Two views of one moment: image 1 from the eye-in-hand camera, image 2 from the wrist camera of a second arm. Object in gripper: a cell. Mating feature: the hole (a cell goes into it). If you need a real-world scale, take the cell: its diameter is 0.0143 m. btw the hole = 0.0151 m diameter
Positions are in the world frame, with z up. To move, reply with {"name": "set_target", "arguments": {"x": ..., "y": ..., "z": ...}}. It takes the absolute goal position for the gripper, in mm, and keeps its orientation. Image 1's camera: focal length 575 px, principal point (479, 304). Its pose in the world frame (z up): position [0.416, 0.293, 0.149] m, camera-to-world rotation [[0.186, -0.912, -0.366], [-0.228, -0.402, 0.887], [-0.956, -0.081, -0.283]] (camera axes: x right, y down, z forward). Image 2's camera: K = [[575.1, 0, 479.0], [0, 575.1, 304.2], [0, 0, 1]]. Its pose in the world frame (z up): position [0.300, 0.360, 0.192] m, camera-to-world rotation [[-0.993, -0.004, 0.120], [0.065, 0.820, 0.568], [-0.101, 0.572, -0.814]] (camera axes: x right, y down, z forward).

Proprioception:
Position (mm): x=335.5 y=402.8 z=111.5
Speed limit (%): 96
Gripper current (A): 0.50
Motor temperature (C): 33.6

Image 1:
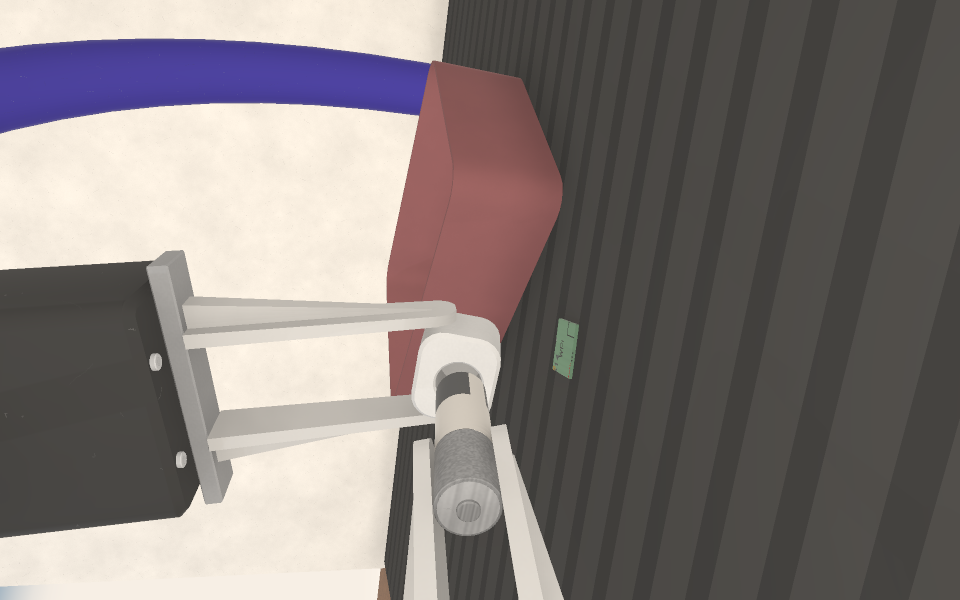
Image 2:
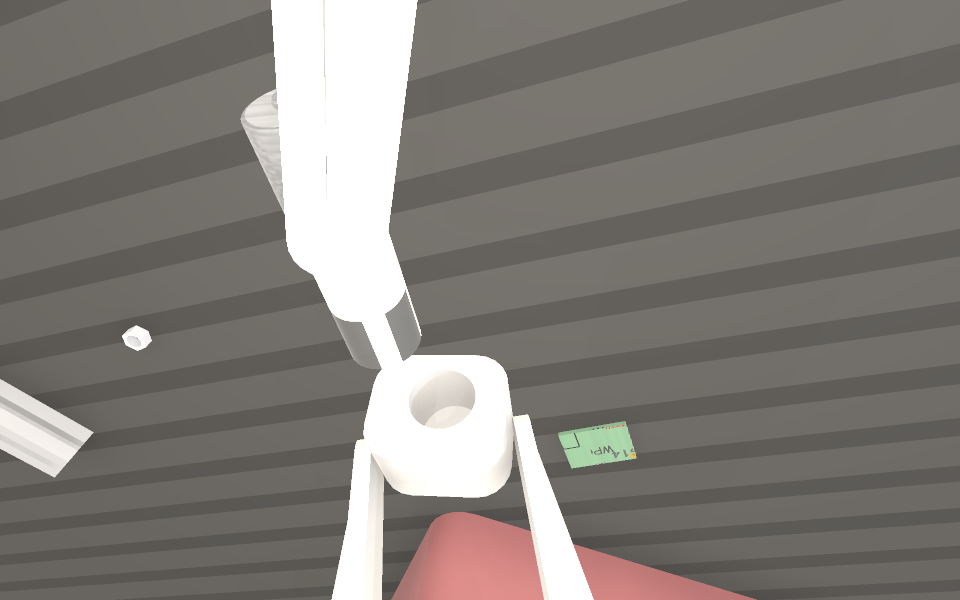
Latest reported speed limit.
96%

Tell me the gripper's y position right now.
402.8 mm

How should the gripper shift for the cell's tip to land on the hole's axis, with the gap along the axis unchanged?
{"name": "set_target", "arguments": {"x": 327.7, "y": 402.7, "z": 111.9}}

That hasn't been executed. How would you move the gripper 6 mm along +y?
{"name": "set_target", "arguments": {"x": 335.5, "y": 408.8, "z": 111.5}}
